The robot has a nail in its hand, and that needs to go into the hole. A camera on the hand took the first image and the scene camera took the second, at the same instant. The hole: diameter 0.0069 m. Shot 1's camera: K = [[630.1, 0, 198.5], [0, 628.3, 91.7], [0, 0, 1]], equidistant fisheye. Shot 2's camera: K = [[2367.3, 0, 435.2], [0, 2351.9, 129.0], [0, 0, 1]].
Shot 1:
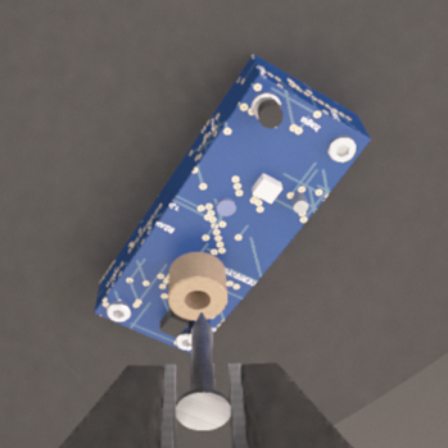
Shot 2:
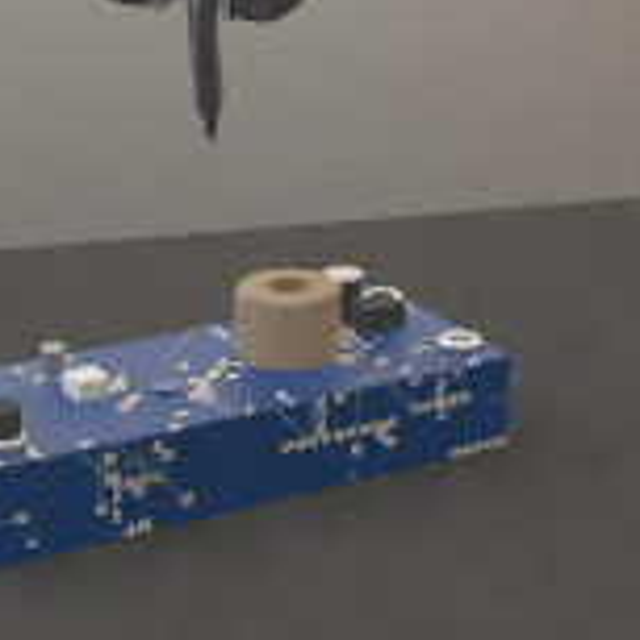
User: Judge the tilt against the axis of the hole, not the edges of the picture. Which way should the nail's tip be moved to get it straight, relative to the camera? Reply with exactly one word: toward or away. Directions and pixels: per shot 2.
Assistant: toward
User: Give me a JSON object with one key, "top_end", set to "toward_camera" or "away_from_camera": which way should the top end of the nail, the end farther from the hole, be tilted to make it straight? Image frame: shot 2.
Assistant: {"top_end": "away_from_camera"}
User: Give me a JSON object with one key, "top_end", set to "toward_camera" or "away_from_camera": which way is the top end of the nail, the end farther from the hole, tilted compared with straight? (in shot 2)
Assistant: {"top_end": "toward_camera"}
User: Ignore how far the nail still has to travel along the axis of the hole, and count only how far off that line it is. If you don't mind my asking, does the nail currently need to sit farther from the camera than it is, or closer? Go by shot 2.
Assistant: farther
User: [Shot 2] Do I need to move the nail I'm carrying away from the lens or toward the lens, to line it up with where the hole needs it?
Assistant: I need to move it away from the lens.
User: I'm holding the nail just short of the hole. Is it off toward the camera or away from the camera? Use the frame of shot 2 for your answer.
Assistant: It's off toward the camera.
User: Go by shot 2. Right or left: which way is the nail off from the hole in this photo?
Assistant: It's off to the left.
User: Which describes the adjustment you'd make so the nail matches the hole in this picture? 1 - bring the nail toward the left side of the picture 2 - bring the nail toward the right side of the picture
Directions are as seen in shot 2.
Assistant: 2
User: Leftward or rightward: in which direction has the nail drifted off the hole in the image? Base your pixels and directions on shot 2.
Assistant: Leftward
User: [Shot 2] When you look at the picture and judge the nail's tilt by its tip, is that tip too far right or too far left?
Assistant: The tip is too far right.
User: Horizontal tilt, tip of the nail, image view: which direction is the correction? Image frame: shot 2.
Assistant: Left
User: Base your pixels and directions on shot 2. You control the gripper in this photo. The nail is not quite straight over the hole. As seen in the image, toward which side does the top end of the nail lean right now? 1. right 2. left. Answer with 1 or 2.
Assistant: 2
